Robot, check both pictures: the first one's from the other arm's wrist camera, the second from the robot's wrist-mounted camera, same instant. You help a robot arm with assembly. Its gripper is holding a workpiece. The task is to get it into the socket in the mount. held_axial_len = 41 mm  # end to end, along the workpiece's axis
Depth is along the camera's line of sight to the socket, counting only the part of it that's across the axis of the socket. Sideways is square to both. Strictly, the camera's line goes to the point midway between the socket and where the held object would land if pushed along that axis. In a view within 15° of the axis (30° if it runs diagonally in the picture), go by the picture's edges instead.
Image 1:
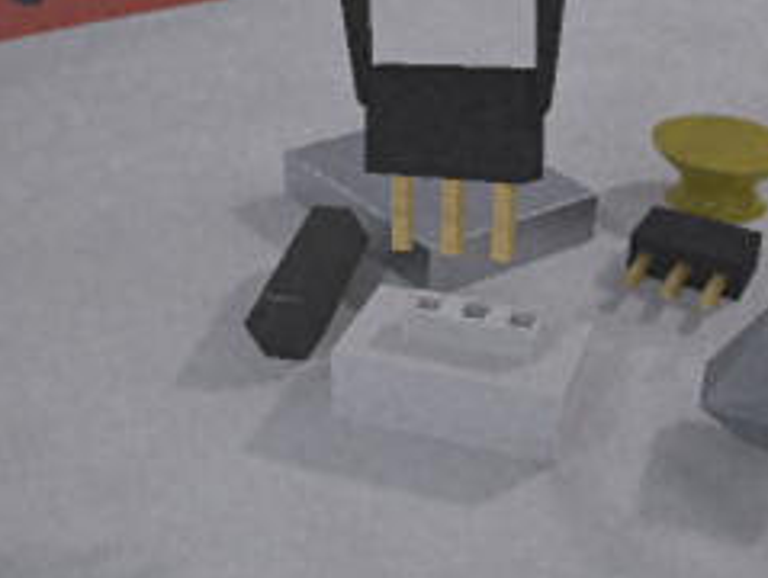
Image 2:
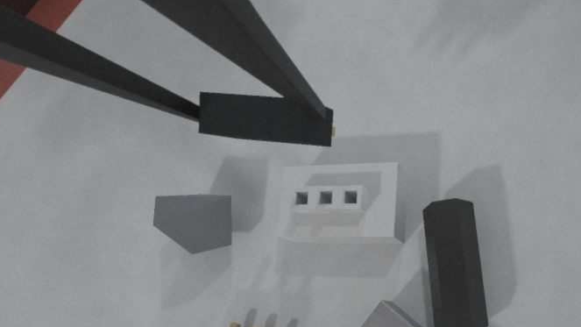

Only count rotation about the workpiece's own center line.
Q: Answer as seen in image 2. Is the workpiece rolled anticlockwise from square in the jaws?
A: no
